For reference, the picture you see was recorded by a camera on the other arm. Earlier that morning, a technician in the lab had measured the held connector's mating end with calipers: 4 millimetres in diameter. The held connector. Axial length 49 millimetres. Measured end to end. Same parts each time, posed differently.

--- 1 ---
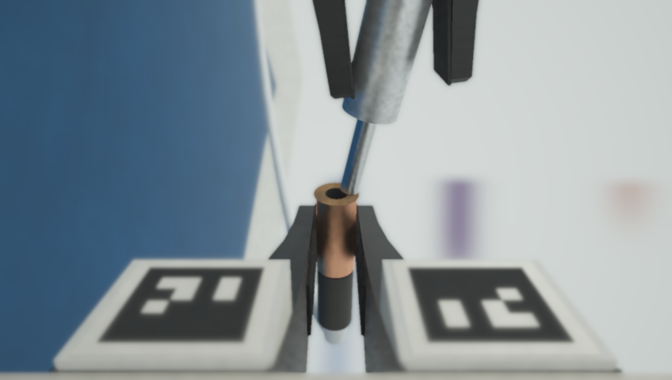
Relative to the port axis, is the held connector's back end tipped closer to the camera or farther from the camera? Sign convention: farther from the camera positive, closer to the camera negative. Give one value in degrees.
-1
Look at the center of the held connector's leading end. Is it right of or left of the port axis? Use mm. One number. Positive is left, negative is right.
-2.5
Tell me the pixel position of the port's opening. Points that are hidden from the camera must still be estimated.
(336, 193)

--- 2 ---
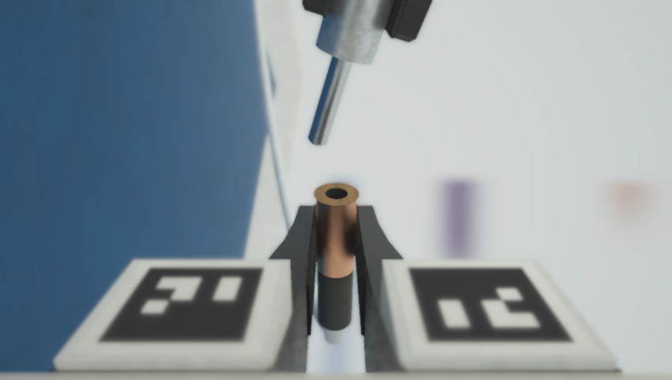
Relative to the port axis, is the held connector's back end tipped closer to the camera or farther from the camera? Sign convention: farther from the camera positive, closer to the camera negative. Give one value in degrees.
1
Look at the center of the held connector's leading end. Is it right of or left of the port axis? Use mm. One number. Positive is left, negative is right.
4.0
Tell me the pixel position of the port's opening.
(336, 193)

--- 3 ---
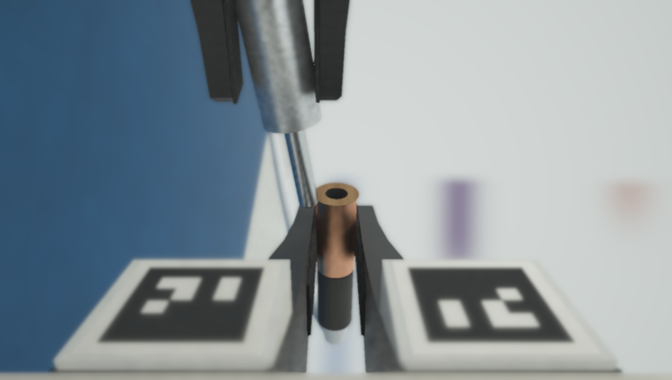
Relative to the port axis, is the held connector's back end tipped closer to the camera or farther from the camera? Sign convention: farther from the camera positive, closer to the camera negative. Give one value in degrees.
-1
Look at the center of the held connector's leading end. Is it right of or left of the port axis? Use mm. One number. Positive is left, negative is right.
5.5
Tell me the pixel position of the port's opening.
(336, 193)

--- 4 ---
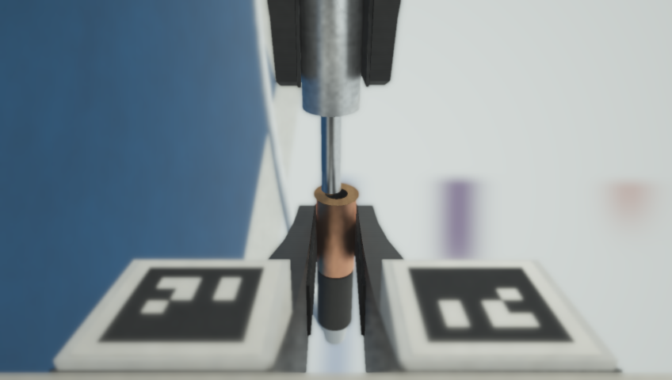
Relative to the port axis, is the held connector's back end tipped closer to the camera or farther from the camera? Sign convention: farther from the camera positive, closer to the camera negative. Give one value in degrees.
1
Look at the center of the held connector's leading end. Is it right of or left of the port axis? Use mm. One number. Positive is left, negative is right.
1.1
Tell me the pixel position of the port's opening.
(336, 193)

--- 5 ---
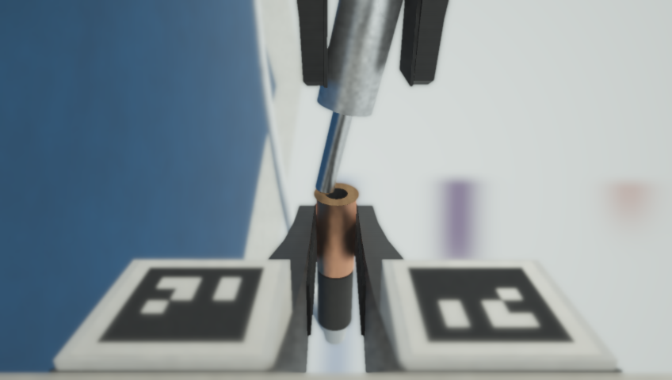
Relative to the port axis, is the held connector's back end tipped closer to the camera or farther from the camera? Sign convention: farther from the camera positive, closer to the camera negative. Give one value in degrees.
4
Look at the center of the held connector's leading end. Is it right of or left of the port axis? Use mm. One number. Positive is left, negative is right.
2.6
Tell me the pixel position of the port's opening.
(336, 193)

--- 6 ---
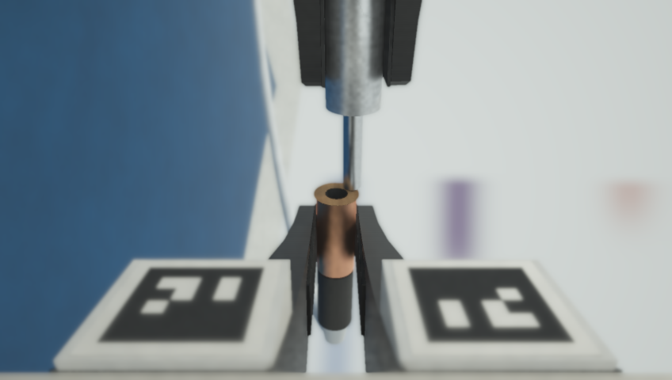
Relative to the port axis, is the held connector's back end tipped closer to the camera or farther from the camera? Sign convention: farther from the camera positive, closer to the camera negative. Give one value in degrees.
1
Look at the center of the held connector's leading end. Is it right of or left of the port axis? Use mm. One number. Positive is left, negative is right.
-3.2
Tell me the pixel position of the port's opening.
(336, 193)

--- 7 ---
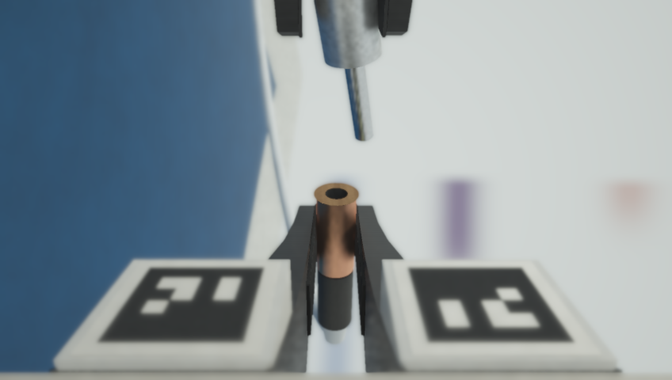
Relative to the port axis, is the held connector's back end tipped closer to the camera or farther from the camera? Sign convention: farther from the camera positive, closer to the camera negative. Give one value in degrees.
-9
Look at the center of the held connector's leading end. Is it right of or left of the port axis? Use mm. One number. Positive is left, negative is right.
-5.5
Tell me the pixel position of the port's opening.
(336, 193)

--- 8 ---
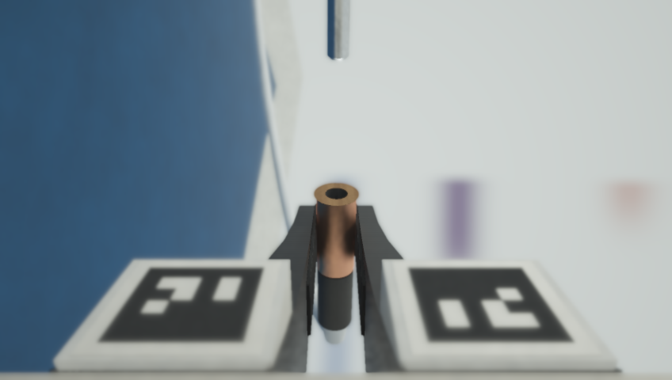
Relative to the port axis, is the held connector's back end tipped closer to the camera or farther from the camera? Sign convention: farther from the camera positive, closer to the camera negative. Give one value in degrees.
0
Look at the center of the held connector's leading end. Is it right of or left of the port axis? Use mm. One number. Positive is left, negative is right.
0.0
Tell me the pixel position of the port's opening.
(336, 193)
